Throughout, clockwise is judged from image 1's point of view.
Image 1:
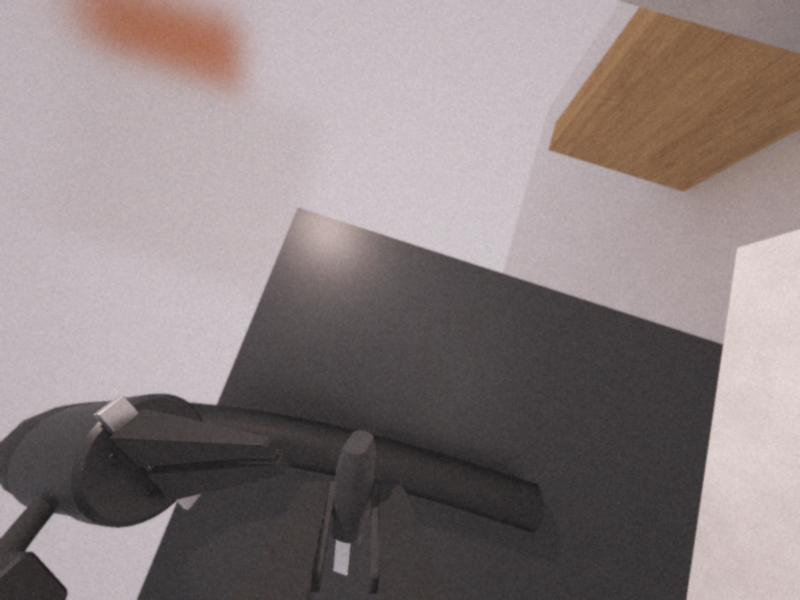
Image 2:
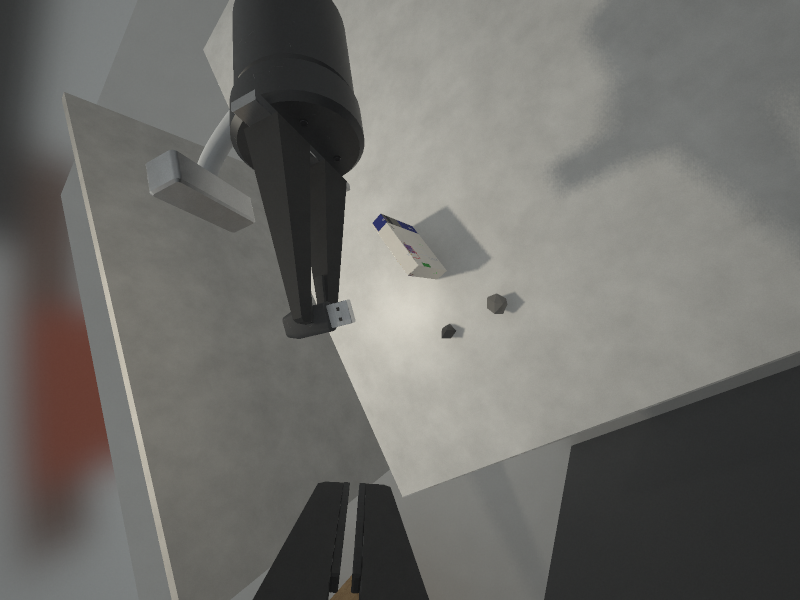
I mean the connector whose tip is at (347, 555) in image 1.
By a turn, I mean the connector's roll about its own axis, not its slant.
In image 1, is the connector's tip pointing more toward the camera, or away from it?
away
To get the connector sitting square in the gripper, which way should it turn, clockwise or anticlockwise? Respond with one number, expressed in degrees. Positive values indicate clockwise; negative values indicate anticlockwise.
-18
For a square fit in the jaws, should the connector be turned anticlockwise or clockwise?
anticlockwise
